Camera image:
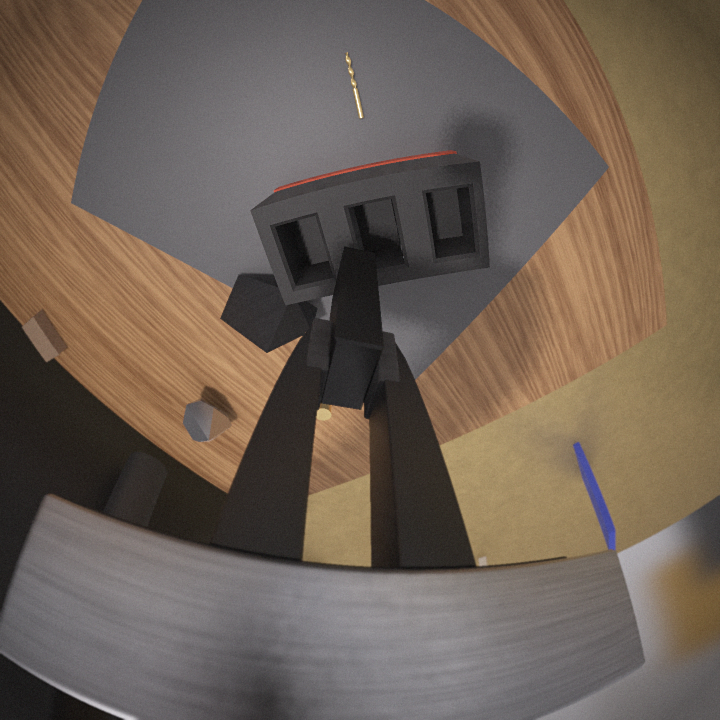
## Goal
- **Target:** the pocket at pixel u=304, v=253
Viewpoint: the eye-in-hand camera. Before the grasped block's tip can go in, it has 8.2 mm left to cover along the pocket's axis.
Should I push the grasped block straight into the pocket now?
No. Turn the grasped block 27 degrees counterclockwise, as seen from its back end. Shift the grasped block 28.8 mm left. Then push it straight in.
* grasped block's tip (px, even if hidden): [352, 275]
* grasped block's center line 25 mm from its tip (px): [352, 297]
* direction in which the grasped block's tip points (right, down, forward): [0.00, -0.64, 0.77]
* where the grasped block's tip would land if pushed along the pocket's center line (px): [353, 269]
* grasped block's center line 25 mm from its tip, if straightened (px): [350, 296]
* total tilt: 2 degrees
